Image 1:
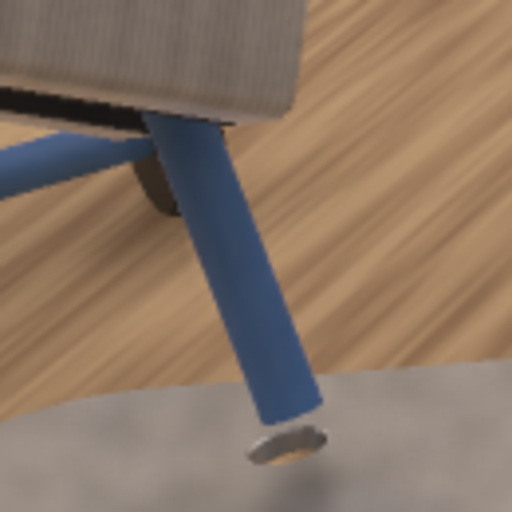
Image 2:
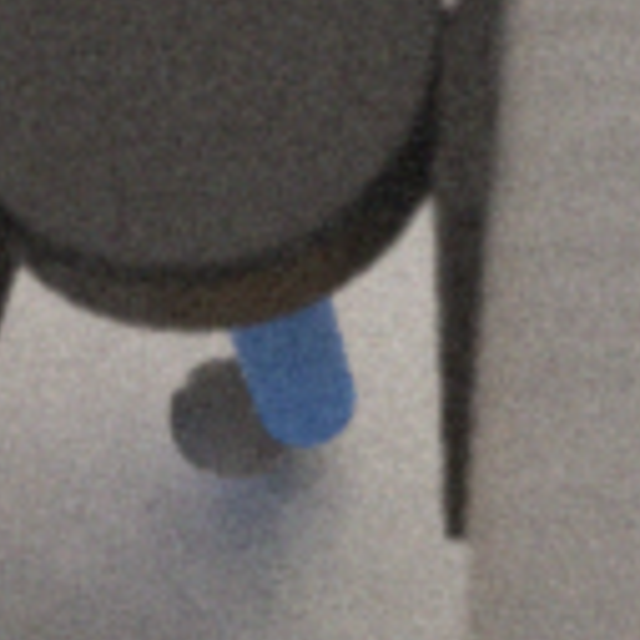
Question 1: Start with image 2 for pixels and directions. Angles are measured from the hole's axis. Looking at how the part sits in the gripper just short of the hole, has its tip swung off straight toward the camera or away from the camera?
Its tip has swung 5.6° away from the camera.

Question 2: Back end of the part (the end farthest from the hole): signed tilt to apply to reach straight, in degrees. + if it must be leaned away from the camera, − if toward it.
5.6°

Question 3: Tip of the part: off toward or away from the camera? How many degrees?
Away, 5.6°

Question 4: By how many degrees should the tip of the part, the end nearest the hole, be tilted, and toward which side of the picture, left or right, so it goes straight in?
12.8° to the left

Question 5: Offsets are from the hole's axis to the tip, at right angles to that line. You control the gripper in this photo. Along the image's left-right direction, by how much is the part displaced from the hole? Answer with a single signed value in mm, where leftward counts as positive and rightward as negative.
-2.7 mm
